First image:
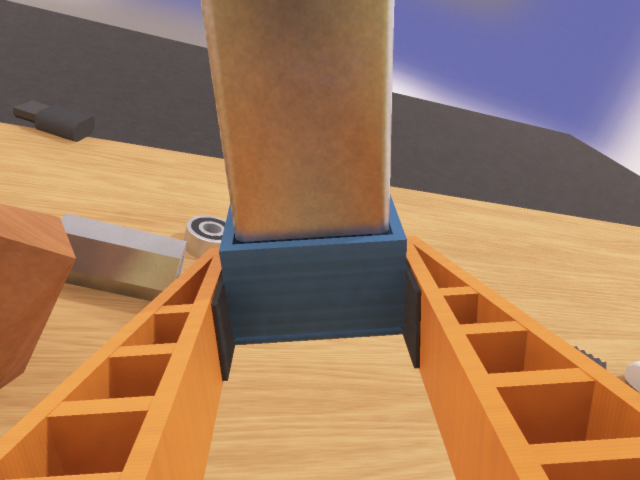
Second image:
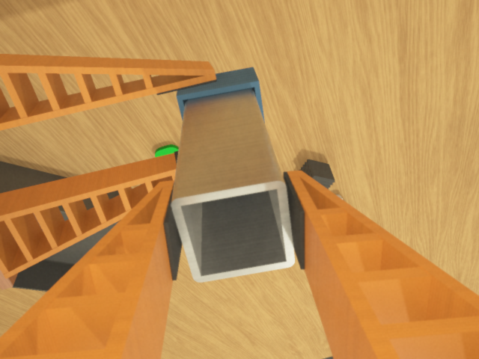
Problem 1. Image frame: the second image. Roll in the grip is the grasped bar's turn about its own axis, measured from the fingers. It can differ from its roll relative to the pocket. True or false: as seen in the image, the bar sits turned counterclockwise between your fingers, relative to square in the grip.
True
